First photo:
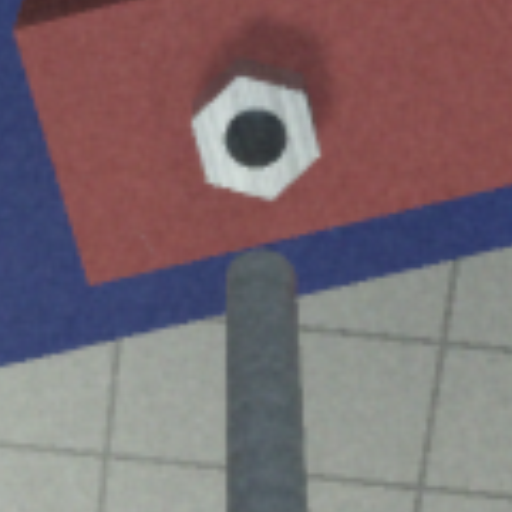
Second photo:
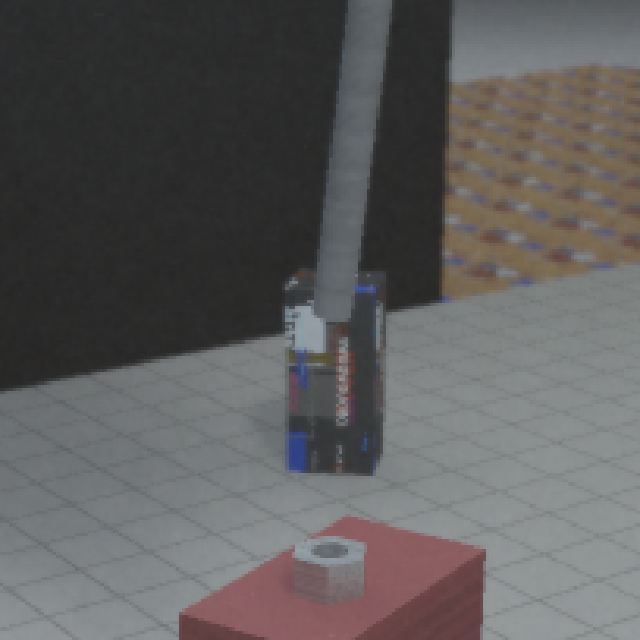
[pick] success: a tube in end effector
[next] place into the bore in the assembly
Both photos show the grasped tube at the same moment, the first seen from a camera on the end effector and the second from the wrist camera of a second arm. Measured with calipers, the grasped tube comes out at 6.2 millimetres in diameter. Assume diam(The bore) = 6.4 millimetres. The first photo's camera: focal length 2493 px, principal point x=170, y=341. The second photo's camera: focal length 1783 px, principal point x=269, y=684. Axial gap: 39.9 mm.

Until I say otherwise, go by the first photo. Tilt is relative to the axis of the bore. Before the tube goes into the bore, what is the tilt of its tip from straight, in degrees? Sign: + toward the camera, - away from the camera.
+9°
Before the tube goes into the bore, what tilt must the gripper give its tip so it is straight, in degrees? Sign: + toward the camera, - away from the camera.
-9°
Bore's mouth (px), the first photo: x=255, y=138
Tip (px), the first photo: x=260, y=280
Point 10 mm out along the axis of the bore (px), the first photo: x=256, y=170
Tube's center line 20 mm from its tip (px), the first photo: x=264, y=407
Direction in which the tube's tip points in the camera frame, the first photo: [0.02, -0.53, 0.85]
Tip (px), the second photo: x=331, y=314
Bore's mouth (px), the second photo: x=329, y=550
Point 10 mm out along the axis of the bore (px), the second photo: x=329, y=494
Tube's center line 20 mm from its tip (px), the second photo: x=347, y=188
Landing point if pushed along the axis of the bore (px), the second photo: x=329, y=550
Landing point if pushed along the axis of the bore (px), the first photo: x=256, y=138
